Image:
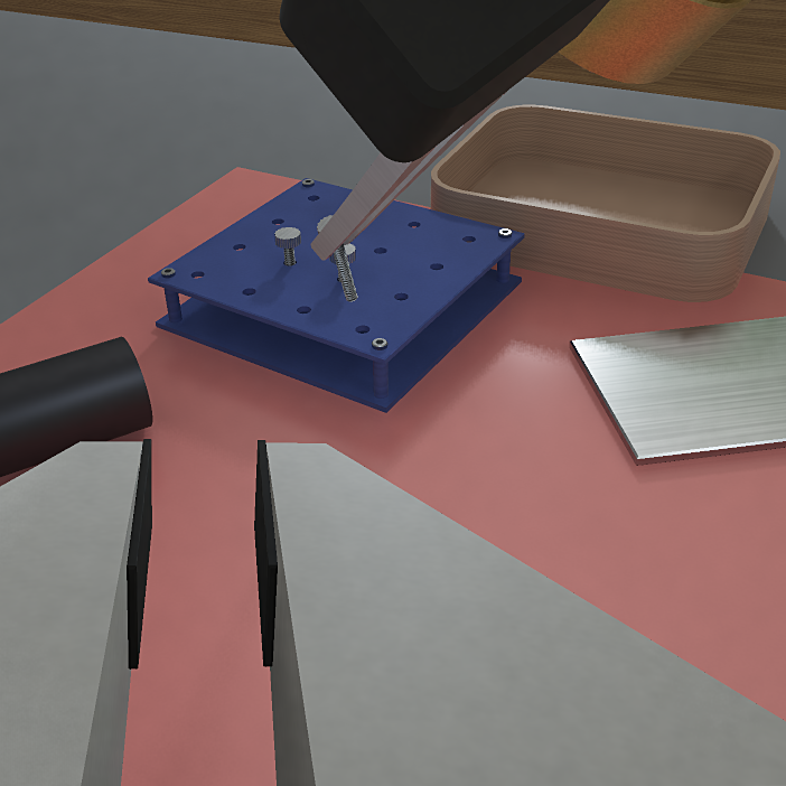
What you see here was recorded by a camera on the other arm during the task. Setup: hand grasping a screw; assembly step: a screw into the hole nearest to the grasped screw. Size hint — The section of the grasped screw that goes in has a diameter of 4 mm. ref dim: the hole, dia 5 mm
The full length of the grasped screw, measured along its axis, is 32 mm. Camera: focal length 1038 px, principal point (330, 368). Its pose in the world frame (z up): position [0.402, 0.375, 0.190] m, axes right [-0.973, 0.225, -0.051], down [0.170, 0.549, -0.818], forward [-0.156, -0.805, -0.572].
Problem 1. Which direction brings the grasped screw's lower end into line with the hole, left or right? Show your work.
Tip at (351, 298), hole at (362, 329)
Gap along the axis ≈ 12.1 mm
Pushed straight in, it lands at (353, 329)
Its miss has a component of 9.3 px left
Scale that way ≈ 3.0 px/mm
Offset = 9.3 / 3.0 = 3.1 mm
Answer: right
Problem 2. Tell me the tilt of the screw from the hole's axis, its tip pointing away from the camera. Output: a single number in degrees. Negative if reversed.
+13
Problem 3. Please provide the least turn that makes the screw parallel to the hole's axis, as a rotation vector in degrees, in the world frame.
[10, -12, 0]
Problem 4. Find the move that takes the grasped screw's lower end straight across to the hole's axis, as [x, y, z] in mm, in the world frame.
[-3.0, 1.0, 0.0]
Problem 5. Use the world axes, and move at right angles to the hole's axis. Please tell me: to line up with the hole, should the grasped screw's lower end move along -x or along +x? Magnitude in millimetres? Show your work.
Move right ≈ 3.1 mm, along [-0.97, 0.22, 0.00]
Move farther from the camera ≈ -0.3 mm, along [-0.22, -0.97, 0.00]
x: 3.1 × -0.97 + -0.3 × -0.22 = -2.9 mm
Answer: 2.9 mm -x
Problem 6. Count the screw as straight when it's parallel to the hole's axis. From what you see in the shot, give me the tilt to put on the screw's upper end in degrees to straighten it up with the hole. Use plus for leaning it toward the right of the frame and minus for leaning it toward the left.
9°
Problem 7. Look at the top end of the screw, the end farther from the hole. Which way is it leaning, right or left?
Left
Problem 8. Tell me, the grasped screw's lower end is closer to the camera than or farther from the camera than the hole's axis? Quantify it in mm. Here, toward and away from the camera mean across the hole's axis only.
0.3 mm farther
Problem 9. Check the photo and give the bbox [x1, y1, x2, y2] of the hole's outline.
[355, 325, 370, 333]
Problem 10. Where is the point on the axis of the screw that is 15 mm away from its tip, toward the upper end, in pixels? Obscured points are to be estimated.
(342, 264)
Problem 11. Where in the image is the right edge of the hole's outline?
(370, 329)
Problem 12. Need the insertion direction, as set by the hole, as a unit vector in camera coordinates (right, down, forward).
[0.05, 0.82, 0.57]
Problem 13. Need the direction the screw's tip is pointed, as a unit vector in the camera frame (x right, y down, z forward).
[0.21, 0.65, 0.73]
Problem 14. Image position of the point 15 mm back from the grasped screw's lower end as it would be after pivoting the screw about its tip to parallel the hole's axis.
(350, 257)
